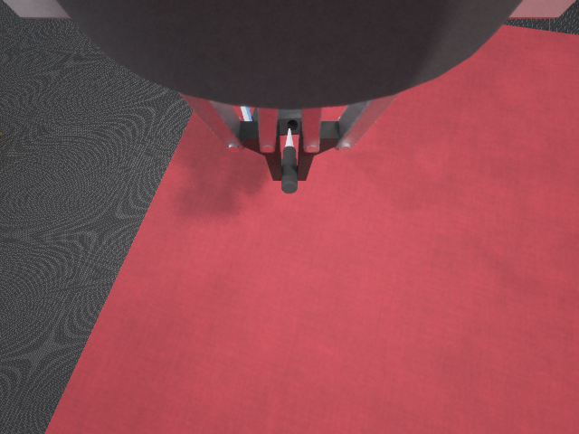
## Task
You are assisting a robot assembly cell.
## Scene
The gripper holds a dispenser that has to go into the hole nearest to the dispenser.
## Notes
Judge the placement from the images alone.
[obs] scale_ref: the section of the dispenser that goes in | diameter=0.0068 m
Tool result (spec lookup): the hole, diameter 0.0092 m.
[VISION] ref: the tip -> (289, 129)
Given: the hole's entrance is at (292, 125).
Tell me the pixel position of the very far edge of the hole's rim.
(292, 130)
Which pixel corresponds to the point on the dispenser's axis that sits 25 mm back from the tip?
(289, 144)
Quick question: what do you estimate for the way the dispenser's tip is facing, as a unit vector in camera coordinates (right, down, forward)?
[0.00, -0.73, 0.68]
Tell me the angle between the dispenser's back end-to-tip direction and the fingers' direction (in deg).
64°
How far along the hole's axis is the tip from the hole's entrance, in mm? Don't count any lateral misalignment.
10 mm
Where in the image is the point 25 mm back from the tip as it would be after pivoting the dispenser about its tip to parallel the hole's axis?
(289, 144)
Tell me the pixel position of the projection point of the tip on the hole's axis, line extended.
(292, 130)
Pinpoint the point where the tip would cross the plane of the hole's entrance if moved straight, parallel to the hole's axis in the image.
(289, 123)
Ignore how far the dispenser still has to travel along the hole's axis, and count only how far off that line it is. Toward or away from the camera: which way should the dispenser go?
Away from the camera
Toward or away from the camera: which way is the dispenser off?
Toward the camera
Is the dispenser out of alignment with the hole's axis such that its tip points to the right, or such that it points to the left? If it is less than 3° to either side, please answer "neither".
neither
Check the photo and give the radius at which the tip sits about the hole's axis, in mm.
3 mm
